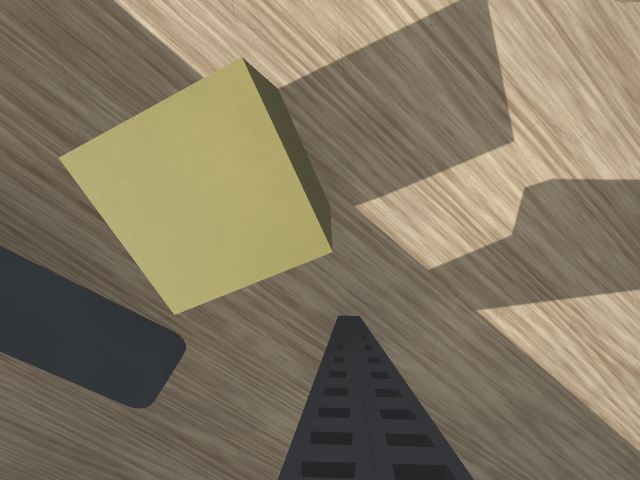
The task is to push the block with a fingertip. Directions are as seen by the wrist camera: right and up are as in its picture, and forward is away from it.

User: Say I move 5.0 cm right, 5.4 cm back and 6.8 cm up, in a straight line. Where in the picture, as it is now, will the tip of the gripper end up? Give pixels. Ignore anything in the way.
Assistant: (610, 87)

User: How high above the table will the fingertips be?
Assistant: 3.3 cm

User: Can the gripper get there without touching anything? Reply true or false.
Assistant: true
